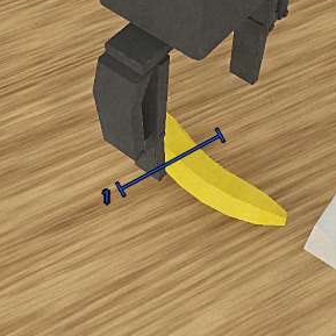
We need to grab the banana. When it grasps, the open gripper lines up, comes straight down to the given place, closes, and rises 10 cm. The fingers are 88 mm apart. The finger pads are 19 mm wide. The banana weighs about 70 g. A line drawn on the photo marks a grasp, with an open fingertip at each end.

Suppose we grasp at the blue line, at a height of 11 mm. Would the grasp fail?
No
